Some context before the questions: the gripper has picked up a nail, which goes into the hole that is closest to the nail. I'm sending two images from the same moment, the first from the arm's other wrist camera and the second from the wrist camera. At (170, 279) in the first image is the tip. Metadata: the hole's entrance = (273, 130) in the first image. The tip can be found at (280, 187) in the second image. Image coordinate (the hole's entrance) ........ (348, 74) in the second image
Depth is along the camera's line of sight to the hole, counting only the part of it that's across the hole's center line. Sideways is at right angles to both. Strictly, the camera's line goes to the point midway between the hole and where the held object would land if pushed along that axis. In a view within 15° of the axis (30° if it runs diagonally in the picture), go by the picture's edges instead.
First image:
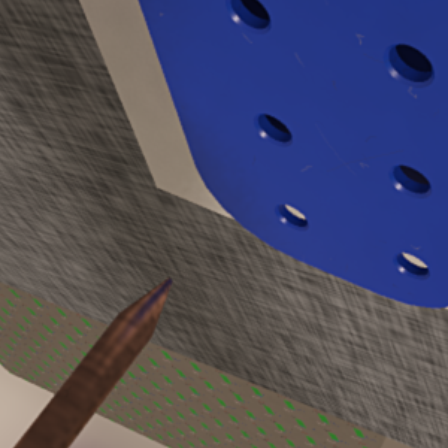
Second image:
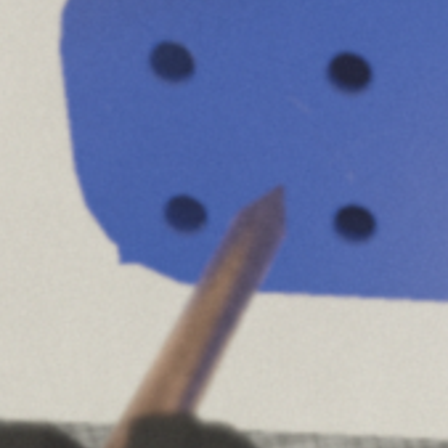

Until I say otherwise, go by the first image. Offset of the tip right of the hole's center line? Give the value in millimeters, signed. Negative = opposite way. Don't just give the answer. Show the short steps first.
Tip at (170, 279), hole at (273, 130)
Gap along the axis ≈ 29.4 mm
Pushed straight in, it lands at (276, 132)
Its miss has a component of 4.3 px right
Scale that way ≈ 6.57 px/mm
Offset = 4.3 / 6.57 = 0.7 mm
So: +0.7
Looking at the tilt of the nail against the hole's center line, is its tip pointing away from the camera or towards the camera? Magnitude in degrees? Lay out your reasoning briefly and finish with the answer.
If it were straight, the nail would be seen about 71° from end-on
It's seen about 69° from end-on
Its rear end leans 71 - 69 = 2° towards the camera, so its tip points away from the camera
So: Away, 2°
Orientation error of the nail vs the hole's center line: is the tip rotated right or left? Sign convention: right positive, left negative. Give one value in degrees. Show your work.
Tip at (170, 279)
20 mm back along its center line: (81, 395)
If it were straight, that would be at (84, 398)
The difference has a component of 4.3 px left
At about 7.84 px/mm, that's 4.3 / 7.84 = 0.5 mm
Its rear end leans asin(0.5 / 20) = 1° that way, so its tip points right
So: +1
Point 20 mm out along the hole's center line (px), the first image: (202, 227)
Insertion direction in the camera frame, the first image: [0.47, -0.77, 0.44]
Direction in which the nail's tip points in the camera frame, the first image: [0.48, -0.74, 0.47]
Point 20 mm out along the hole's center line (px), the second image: (305, 143)
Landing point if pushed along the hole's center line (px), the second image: (346, 78)
